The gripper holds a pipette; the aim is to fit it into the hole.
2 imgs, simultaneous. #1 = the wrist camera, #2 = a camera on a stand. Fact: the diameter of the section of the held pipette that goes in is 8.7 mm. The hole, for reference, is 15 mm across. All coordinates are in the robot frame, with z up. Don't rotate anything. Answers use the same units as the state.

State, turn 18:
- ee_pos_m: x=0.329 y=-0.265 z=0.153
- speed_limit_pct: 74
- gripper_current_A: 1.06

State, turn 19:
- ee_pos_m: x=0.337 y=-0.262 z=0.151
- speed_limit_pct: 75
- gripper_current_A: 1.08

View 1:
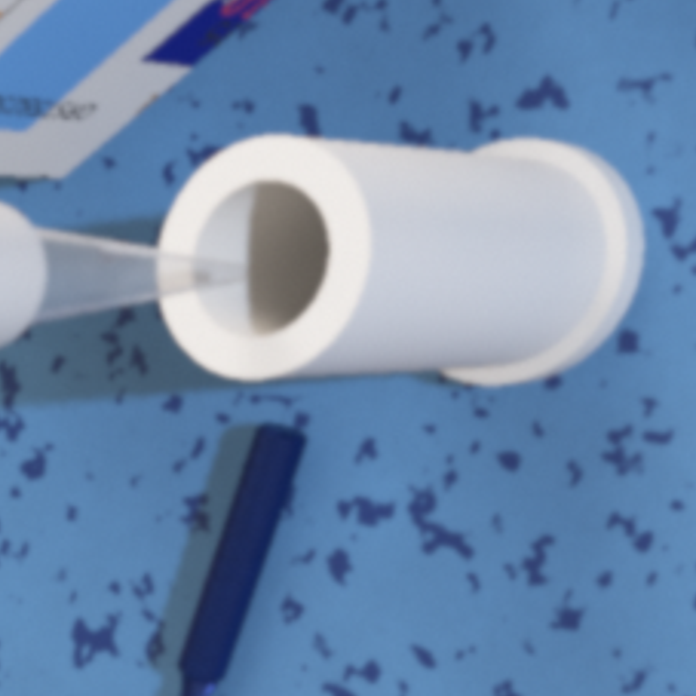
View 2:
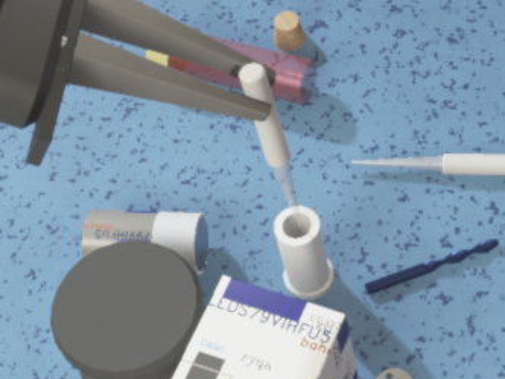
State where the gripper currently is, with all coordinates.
x=0.337 y=-0.262 z=0.151
